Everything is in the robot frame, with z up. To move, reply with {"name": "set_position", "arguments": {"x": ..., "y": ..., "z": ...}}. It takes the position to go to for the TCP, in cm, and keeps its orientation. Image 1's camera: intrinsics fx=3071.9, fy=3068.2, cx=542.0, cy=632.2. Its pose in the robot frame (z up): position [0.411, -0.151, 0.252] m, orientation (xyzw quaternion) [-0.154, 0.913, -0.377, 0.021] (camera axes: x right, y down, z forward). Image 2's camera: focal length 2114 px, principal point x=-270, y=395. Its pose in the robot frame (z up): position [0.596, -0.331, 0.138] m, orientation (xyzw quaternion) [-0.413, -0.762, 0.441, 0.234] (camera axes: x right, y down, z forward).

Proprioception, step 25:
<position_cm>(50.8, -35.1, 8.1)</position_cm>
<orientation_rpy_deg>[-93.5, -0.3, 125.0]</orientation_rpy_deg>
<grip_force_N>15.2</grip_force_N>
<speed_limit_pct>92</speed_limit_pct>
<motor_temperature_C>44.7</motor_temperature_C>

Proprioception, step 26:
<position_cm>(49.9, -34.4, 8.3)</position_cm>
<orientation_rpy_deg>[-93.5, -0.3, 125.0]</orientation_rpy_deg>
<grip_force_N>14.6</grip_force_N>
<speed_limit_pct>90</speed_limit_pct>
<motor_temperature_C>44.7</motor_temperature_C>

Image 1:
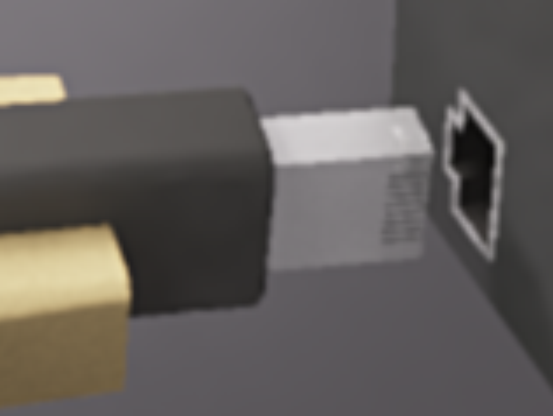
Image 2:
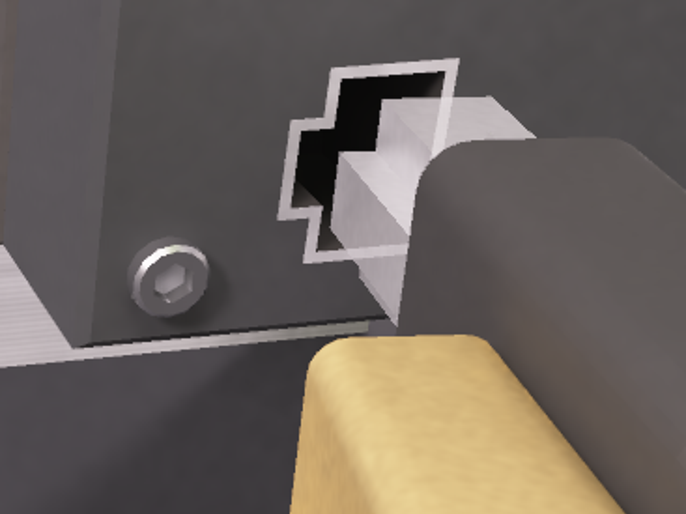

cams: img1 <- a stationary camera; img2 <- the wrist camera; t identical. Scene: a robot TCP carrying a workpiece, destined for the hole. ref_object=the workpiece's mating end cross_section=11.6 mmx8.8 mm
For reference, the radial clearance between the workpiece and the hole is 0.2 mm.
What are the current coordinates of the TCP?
(49.9, -34.4, 8.3)

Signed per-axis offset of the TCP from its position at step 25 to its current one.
(-0.9, 0.7, 0.2)
